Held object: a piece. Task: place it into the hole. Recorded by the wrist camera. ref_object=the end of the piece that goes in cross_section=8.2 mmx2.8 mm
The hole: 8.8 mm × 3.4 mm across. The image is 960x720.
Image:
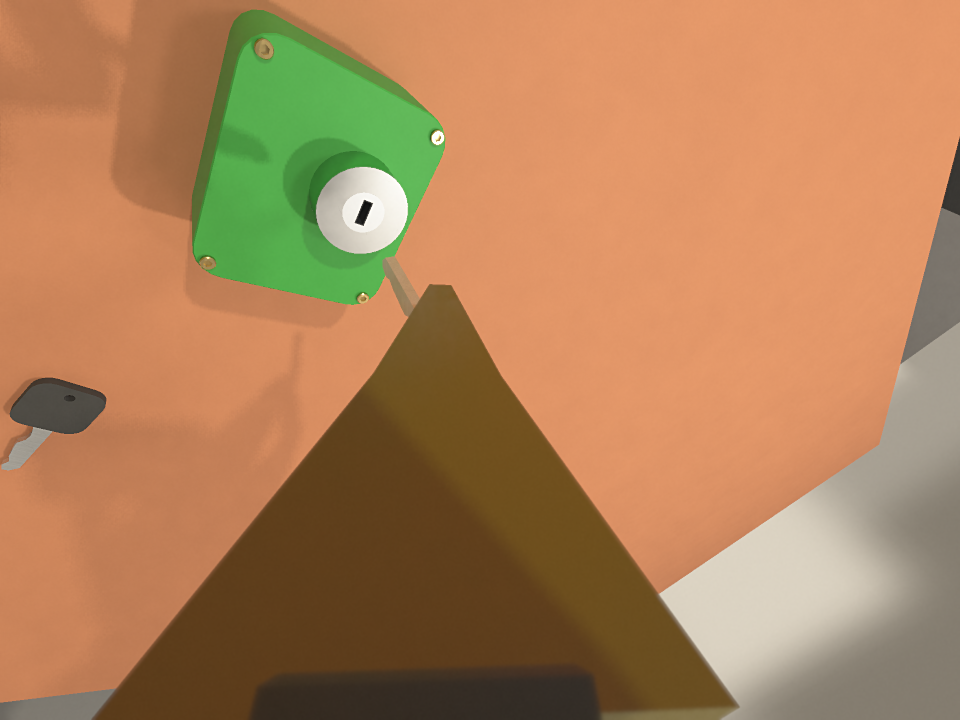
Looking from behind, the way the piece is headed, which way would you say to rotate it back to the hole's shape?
Clockwise.
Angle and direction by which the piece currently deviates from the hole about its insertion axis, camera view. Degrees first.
26° counterclockwise
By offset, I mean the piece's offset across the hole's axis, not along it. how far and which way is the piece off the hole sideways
0.8 mm left
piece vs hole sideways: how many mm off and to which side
0.8 mm, left
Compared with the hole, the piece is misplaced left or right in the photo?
Left
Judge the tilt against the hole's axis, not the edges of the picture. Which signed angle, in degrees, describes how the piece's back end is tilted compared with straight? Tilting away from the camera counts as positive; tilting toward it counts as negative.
+4°
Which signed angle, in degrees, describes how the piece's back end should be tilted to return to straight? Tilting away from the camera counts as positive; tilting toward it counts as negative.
-4°
